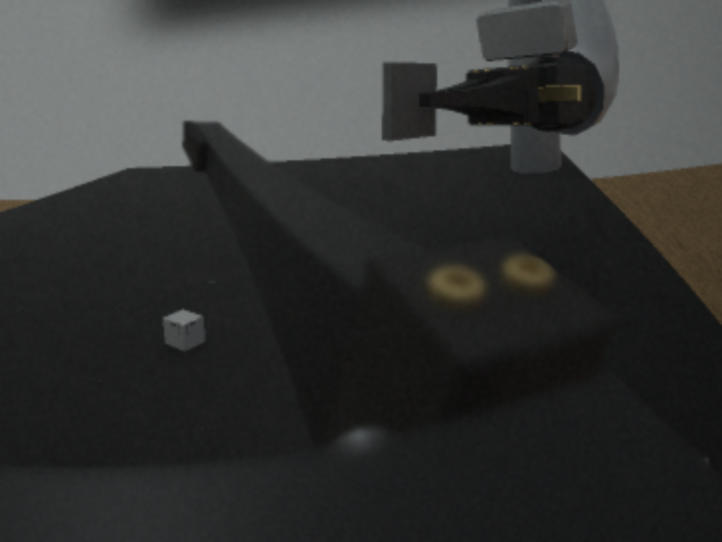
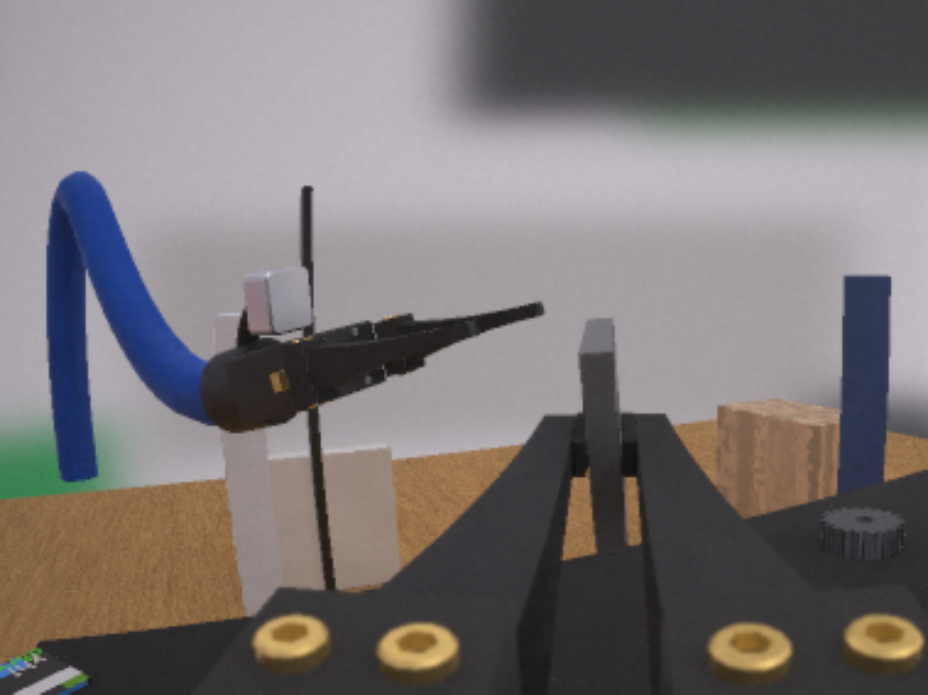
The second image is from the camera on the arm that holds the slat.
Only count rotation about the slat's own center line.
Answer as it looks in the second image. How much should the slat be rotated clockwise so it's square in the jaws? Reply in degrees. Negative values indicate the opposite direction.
4
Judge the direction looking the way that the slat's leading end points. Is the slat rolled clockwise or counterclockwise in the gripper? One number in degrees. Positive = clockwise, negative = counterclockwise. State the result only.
-4
